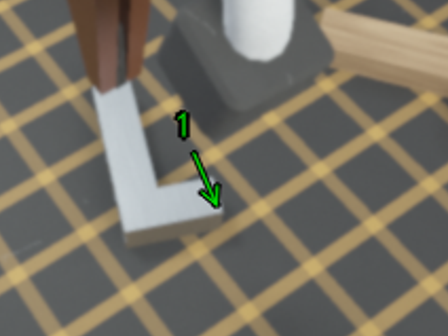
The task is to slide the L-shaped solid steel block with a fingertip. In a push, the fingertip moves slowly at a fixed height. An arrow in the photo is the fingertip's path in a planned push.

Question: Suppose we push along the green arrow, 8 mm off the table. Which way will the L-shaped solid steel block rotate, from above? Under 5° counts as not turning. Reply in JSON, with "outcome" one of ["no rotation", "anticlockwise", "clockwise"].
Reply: {"outcome": "clockwise"}
